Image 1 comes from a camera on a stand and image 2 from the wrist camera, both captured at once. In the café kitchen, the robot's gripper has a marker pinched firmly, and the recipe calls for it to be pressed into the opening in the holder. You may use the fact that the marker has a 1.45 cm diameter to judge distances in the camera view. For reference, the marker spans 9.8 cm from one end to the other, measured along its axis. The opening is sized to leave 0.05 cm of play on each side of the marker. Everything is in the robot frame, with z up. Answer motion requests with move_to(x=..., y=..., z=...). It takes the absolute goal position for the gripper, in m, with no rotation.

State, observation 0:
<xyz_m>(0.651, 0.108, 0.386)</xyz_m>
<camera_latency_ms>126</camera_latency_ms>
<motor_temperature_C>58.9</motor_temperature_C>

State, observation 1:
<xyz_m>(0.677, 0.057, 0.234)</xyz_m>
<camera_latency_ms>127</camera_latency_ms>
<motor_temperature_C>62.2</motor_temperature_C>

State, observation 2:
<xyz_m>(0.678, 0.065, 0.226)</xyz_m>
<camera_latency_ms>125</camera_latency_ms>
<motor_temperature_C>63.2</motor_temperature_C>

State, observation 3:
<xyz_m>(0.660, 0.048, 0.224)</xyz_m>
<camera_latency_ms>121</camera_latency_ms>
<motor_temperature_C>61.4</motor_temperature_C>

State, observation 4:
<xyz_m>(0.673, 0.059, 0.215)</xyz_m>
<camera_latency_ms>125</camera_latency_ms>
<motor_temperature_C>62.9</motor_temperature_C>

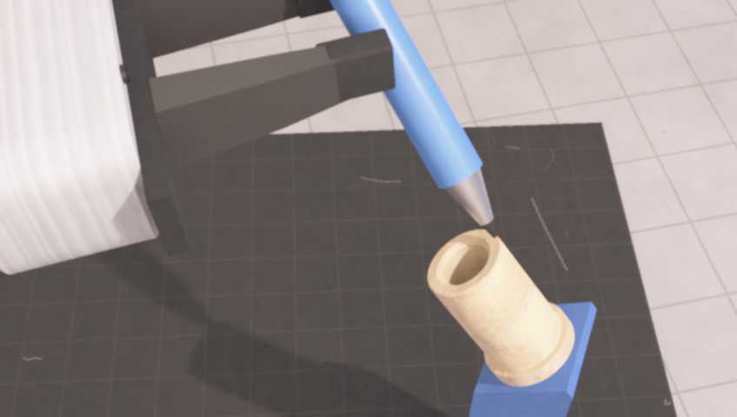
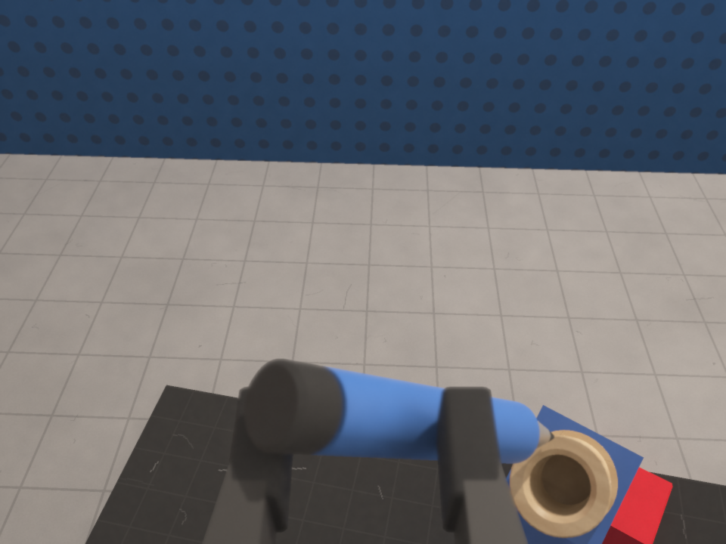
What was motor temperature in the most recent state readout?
62.9 C
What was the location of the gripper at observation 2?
(0.678, 0.065, 0.226)
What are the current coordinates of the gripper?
(0.673, 0.059, 0.215)
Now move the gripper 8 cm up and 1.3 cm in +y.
move_to(x=0.673, y=0.072, z=0.295)
